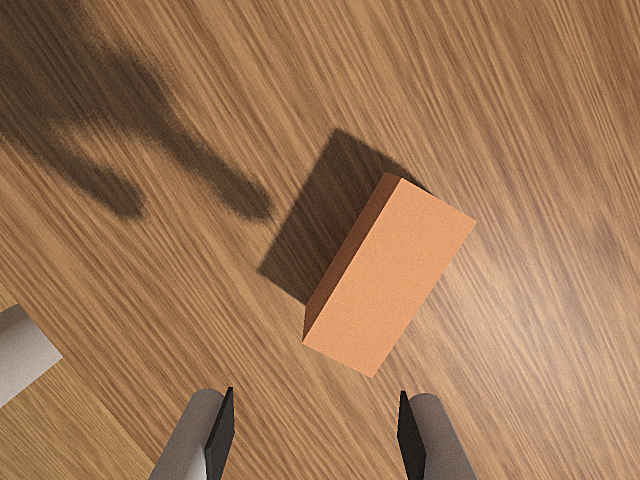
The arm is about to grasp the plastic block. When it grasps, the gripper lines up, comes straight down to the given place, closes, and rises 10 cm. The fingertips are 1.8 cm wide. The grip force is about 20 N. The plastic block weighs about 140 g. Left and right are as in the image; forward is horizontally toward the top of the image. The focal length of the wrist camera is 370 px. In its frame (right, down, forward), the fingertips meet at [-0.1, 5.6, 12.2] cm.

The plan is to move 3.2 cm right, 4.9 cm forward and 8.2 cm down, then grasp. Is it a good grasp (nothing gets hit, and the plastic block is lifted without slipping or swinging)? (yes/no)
no

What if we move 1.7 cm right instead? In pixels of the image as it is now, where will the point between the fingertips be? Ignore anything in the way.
[368, 411]

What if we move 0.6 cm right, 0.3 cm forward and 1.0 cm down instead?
[333, 384]

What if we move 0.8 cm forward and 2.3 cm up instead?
[315, 445]
